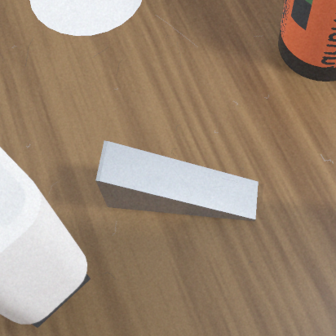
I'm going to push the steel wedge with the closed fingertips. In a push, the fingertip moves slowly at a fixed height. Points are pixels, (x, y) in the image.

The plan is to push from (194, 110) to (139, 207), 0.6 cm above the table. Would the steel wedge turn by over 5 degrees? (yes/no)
yes
